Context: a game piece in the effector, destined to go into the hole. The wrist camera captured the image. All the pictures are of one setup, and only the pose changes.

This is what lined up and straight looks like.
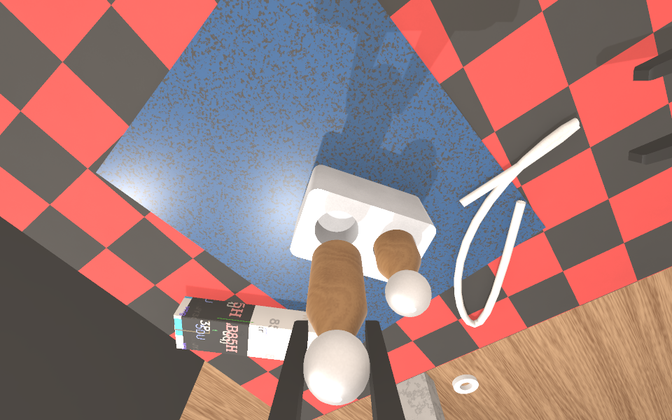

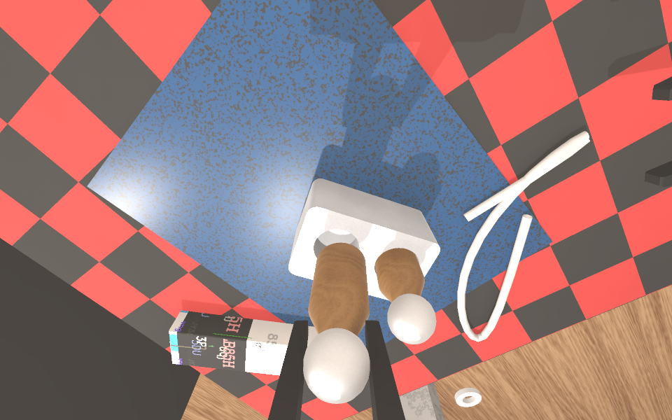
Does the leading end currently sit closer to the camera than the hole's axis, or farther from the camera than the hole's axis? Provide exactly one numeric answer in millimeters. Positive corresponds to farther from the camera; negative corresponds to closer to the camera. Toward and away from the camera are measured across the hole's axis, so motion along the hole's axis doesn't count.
-4
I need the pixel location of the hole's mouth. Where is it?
[336, 248]
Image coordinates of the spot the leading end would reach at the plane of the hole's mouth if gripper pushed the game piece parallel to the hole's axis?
[340, 243]
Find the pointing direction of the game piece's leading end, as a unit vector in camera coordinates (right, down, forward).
[0.04, -0.42, 0.91]

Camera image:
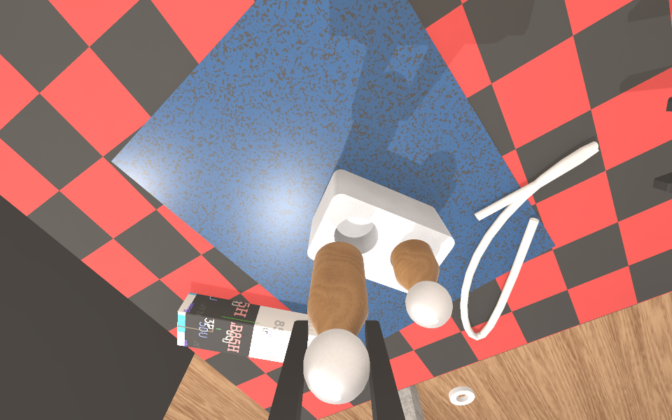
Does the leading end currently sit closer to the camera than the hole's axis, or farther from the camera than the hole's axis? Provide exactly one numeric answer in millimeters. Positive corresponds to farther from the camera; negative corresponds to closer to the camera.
-2
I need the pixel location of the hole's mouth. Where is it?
[356, 236]
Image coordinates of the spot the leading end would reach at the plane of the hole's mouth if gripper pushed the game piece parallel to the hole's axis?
[338, 234]
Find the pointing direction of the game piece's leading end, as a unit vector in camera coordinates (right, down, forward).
[0.02, -0.43, 0.90]

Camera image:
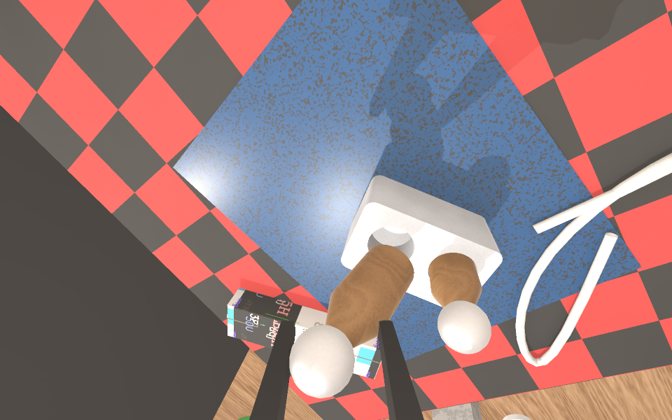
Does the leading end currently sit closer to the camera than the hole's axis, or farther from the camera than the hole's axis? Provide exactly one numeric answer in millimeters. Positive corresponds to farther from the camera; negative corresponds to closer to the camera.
-5
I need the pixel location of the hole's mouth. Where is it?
[390, 246]
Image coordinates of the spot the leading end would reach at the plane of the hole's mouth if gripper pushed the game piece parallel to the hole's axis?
[391, 239]
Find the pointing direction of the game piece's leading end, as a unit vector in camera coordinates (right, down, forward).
[0.53, -0.41, 0.74]
